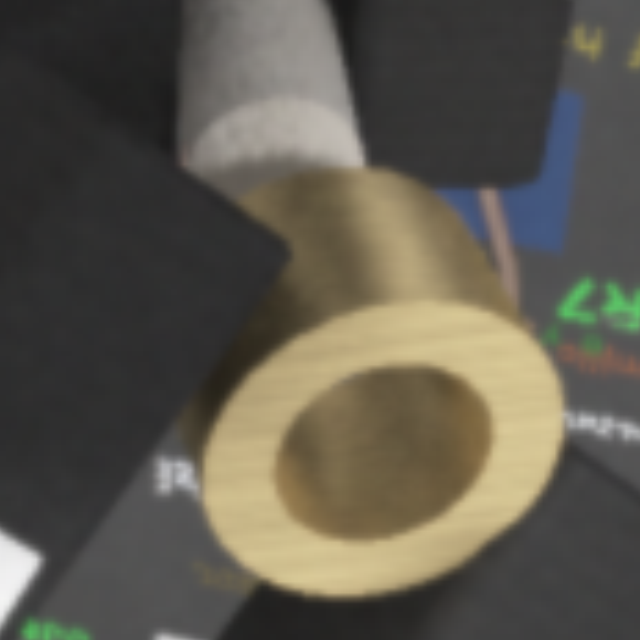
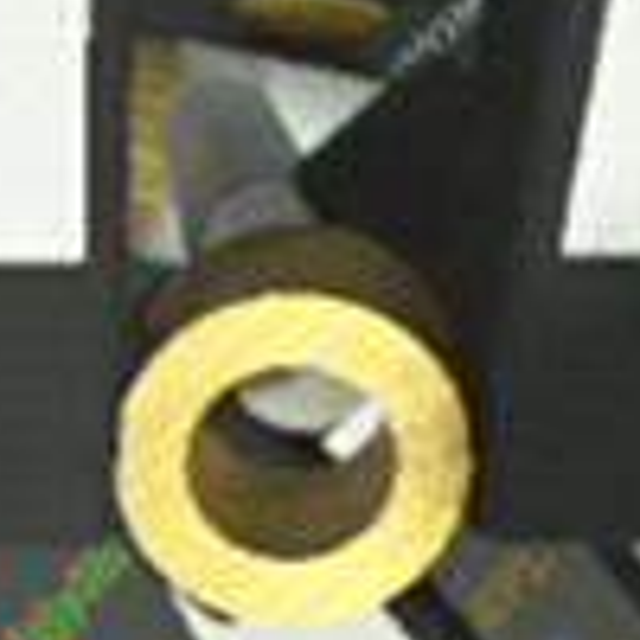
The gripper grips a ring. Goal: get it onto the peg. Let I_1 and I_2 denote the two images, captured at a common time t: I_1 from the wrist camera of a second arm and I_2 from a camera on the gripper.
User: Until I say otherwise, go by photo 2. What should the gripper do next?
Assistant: Swing the ring's tail end 4° right and 9° up in the image, pivoting on its leading end. Shift the ring 1.5 mm right. Then slide it straight on.

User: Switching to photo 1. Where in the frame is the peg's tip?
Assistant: x=275, y=171

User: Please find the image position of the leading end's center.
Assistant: x=314, y=309

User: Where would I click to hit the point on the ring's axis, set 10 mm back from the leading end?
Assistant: x=377, y=442

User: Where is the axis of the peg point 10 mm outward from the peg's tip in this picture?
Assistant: x=296, y=298

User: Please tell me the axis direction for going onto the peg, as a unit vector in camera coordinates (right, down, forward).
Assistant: [0.02, -0.64, 0.77]

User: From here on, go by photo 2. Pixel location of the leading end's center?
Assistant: x=292, y=380

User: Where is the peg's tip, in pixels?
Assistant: x=307, y=347

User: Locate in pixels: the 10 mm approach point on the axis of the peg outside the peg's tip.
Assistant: x=323, y=387

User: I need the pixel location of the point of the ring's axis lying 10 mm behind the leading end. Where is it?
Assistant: x=290, y=457

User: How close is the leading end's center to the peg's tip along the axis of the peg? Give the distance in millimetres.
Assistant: 9.5 mm

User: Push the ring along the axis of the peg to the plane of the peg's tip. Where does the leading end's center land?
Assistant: x=279, y=343

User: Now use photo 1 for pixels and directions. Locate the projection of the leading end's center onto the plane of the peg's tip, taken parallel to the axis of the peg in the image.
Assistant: x=293, y=189
